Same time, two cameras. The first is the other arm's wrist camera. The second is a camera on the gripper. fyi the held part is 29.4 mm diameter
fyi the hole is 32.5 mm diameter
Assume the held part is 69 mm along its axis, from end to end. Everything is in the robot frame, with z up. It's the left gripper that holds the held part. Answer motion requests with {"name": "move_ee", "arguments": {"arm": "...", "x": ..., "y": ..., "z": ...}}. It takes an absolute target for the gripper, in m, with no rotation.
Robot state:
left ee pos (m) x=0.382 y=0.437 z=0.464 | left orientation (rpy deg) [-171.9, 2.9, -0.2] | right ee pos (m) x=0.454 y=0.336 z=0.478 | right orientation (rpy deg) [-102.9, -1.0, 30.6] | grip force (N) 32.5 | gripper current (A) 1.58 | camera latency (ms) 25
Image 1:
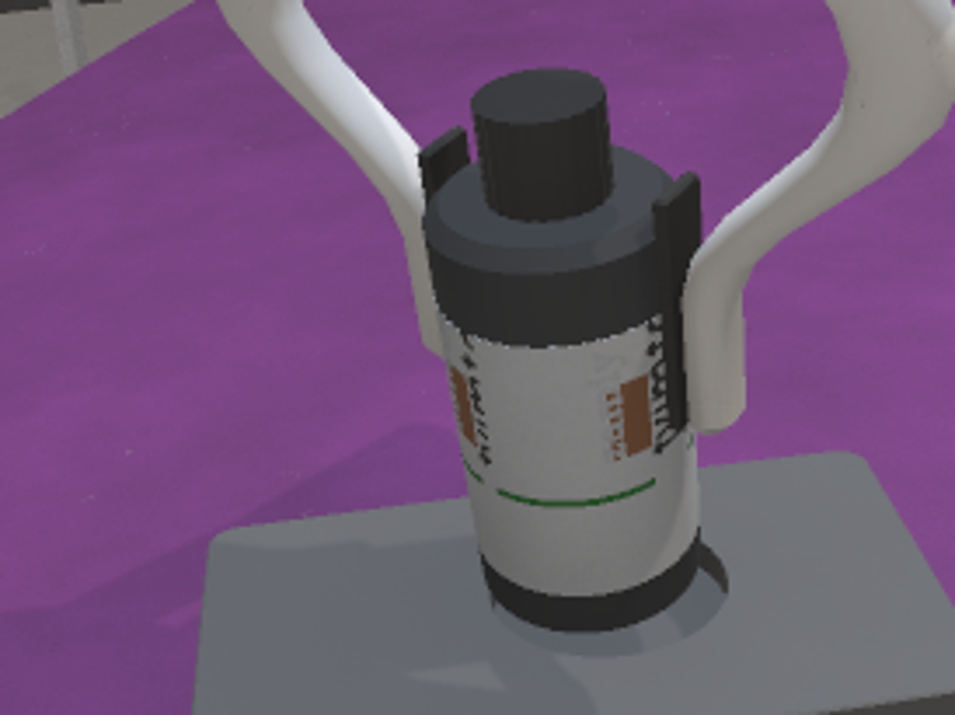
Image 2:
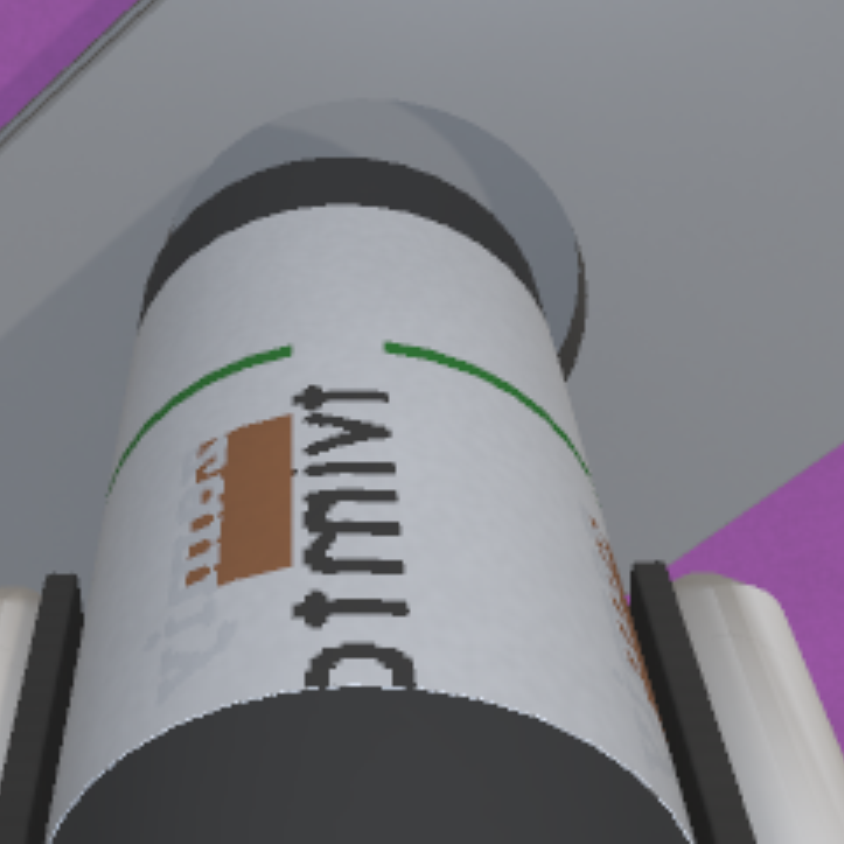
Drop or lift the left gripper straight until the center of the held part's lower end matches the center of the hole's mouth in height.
{"name": "move_ee", "arguments": {"arm": "left", "x": 0.382, "y": 0.437, "z": 0.462}}

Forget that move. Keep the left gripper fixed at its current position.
{"name": "move_ee", "arguments": {"arm": "left", "x": 0.382, "y": 0.437, "z": 0.464}}
